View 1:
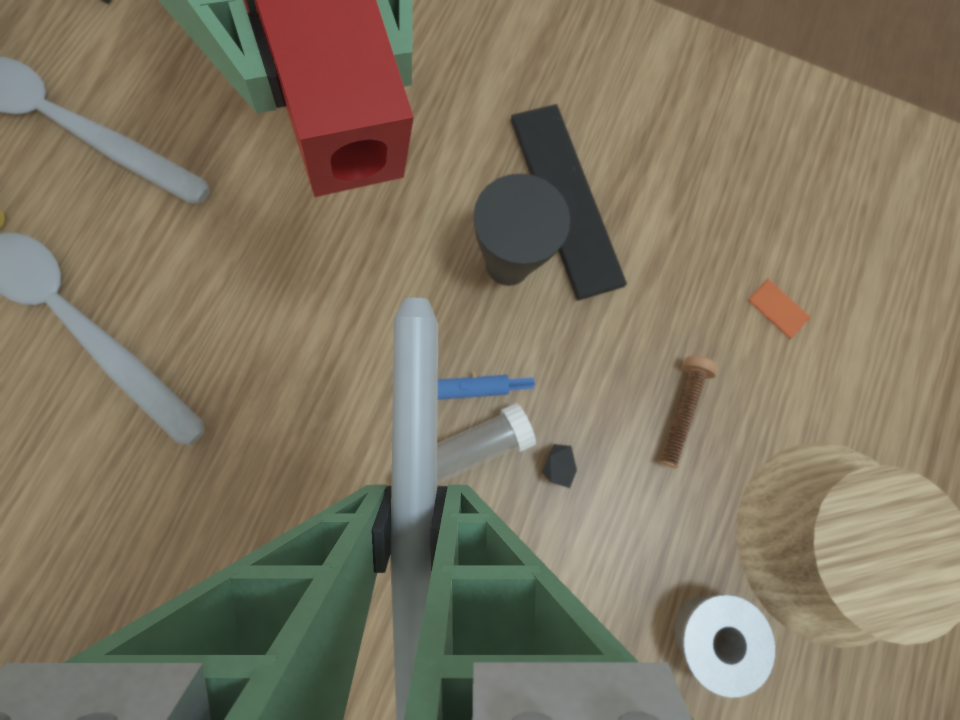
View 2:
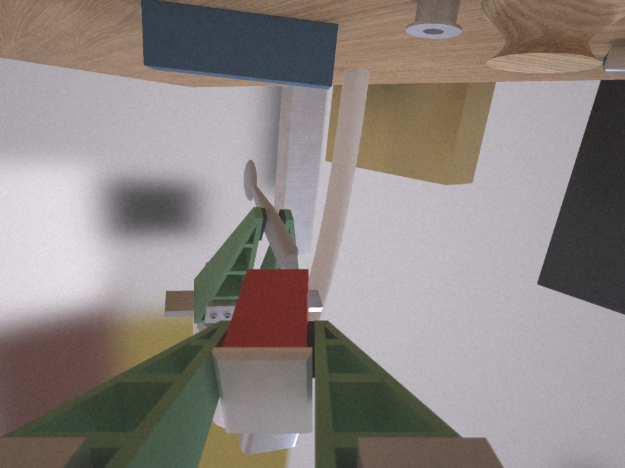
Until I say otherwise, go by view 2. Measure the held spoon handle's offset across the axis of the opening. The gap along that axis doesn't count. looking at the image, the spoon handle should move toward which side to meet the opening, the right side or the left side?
the left side
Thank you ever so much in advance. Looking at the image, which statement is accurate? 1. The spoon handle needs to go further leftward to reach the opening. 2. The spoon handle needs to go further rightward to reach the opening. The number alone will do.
1
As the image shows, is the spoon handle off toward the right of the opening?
Yes
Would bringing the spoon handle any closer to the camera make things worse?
No
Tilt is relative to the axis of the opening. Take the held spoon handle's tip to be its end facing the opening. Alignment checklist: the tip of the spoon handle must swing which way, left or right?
left
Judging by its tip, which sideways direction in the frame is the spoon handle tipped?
Right
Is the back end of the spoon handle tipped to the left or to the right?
left
